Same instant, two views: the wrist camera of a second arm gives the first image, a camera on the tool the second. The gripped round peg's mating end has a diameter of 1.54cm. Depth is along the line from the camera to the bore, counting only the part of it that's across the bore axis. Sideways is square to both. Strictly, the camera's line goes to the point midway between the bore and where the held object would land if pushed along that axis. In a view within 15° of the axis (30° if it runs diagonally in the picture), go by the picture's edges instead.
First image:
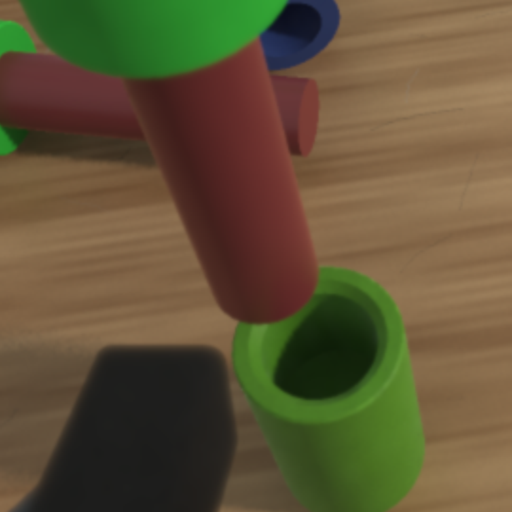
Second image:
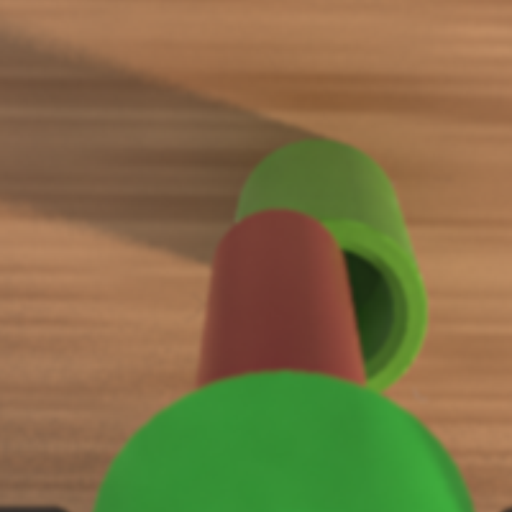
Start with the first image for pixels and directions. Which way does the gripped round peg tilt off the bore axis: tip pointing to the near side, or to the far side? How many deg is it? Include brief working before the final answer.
Tip at [265, 276]
50 mm back along its center line: [188, 50]
If it were straight, that would be at [183, 53]
The difference has a component of 1.2 px to the far side
At about 6.88 px/mm, that's 1.2 / 6.88 = 0.2 mm
Its tail end leans asin(0.2 / 50) = 0° that way
Final answer: 0 deg
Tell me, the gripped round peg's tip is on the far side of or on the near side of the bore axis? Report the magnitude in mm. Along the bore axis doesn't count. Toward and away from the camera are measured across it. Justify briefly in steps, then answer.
The first image: tip at [265, 276], bore at [318, 340]
The second image: tip at [278, 272], bore at [326, 316]
Let g be the gap along the axis, d the offset away from the first image's camera, and s the offset to the right in the first image
s ≈ -4.1 mm
In the first image it looks 11.1 mm out along the axis: 0.46 g + 0.89 d + 0.02 s = 11.1
In the second image it looks -5.5 mm out along the axis: 0.35 g - 0.93 d - 0.1 s = -5.5
Solving: g = 7.0 mm, d = 9.0 mm
Final answer: far side, 9.0 mm
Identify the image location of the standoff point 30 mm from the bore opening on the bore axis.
[284, 233]
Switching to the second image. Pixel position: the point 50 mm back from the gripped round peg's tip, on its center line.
[281, 471]
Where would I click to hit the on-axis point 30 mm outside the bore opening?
[335, 421]
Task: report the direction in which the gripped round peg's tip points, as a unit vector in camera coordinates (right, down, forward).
[-0.01, -0.34, 0.94]
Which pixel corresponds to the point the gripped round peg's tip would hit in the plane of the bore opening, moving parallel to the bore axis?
[278, 254]
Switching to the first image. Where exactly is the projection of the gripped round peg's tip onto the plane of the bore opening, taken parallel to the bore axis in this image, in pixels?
[273, 299]
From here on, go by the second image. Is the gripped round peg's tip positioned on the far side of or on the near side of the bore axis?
near side
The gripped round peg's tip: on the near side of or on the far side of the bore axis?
near side
